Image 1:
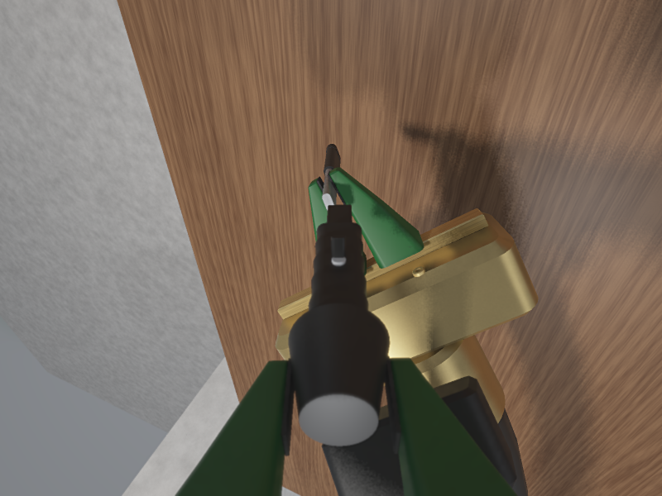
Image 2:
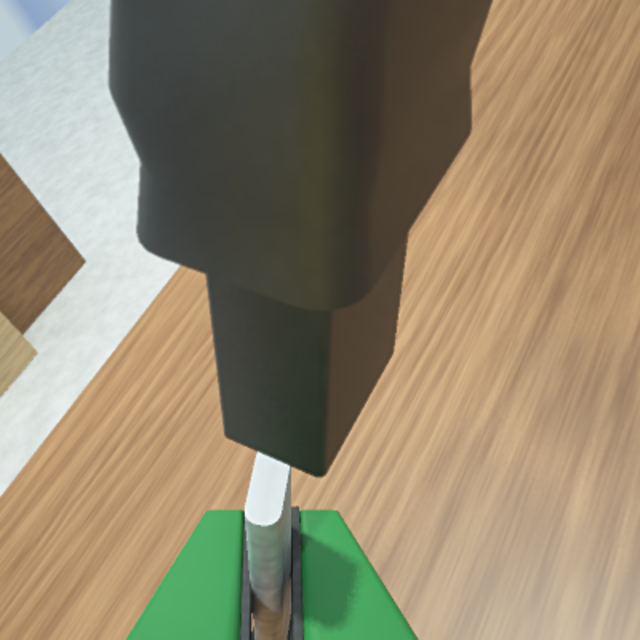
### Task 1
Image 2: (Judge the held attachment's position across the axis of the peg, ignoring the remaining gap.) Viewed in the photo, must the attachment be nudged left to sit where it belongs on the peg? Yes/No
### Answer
Yes

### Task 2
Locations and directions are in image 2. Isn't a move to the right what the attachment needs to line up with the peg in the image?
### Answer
No

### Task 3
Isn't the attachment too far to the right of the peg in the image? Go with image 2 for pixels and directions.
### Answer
Yes

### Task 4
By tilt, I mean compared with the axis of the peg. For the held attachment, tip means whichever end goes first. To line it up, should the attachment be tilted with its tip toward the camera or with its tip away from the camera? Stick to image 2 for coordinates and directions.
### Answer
Tilt it 2° with its tip toward the camera.

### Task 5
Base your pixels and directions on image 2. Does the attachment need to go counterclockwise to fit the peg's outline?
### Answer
Yes

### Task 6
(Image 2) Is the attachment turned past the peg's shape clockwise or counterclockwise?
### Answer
clockwise

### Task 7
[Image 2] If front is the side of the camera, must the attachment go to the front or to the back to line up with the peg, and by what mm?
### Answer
To the back, 2 mm.

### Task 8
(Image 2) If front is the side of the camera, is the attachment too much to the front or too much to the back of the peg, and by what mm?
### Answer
Too much to the front, 2 mm.

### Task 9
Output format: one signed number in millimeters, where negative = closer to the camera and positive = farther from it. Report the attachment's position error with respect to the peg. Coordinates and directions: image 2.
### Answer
-2
